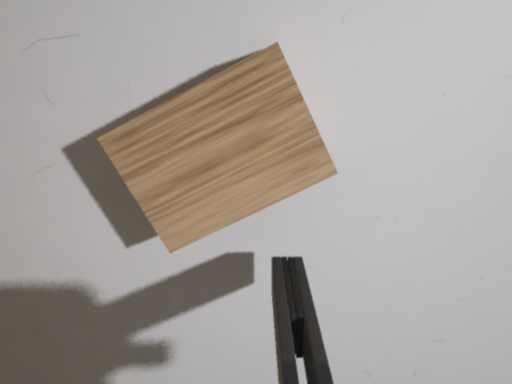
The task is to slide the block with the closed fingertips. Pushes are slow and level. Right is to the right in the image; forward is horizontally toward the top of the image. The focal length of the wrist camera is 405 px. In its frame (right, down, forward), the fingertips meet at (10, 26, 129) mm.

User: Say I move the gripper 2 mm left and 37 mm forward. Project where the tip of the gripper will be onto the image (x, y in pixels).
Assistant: (283, 161)

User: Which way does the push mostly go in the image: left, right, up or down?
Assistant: up

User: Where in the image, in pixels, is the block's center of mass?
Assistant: (222, 148)

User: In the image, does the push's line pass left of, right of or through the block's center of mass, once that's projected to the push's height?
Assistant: Right of it

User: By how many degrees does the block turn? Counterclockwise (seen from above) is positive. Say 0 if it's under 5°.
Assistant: 26
